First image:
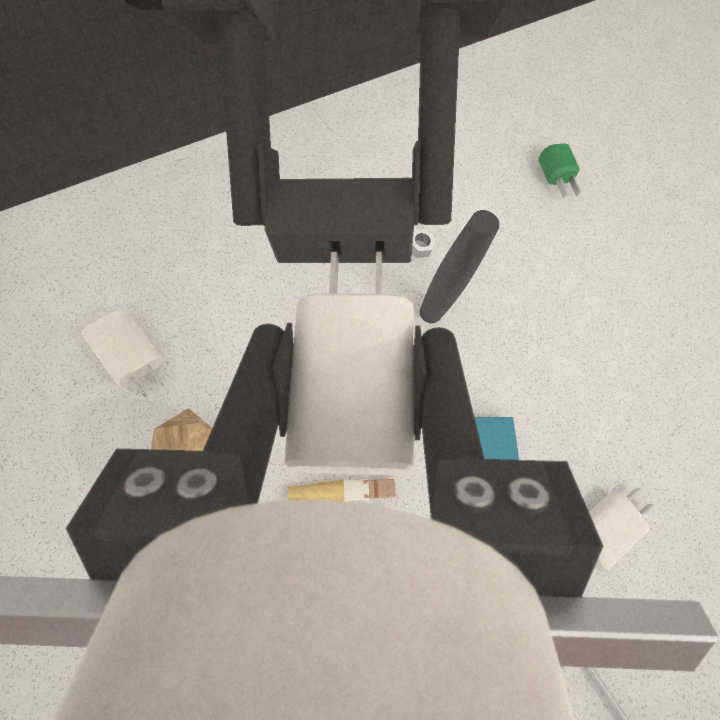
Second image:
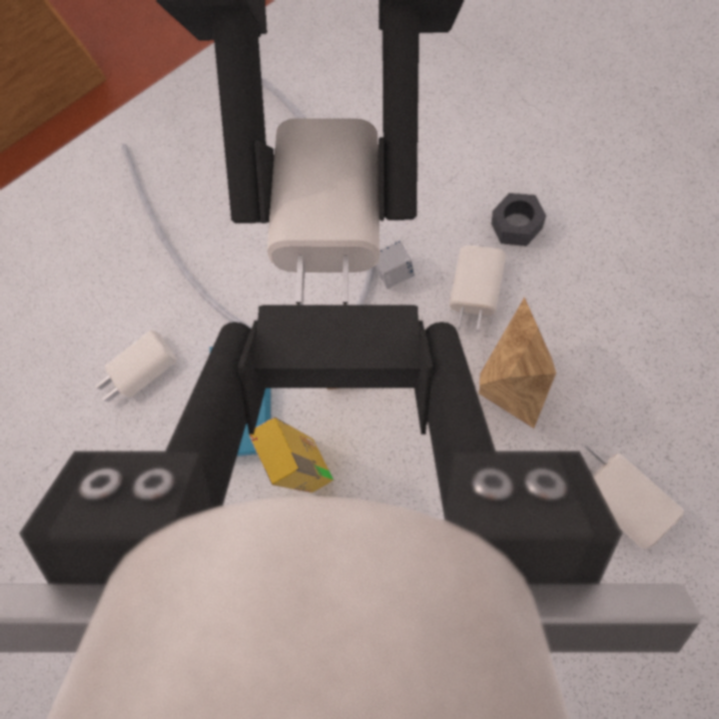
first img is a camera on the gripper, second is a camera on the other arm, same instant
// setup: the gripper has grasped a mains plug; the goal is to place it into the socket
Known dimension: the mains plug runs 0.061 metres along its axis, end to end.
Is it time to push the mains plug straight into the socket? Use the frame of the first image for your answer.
Yes. It's lined up and straight, so guide it straight in.
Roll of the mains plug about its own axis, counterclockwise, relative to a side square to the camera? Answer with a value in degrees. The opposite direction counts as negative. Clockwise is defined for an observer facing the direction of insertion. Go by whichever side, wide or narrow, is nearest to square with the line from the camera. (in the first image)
5
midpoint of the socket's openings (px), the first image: (357, 248)
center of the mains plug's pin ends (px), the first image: (357, 256)
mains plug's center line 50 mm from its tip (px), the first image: (350, 428)
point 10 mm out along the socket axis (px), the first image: (356, 279)
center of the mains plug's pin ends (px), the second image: (322, 308)
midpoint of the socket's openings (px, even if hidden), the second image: (322, 316)
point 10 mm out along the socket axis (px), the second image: (323, 283)
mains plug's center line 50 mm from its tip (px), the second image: (326, 162)
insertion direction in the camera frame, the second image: [0.00, 0.94, -0.34]
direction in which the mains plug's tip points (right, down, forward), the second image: [0.00, 0.94, -0.34]
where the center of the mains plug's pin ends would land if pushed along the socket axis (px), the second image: (322, 316)
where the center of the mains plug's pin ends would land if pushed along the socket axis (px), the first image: (357, 248)
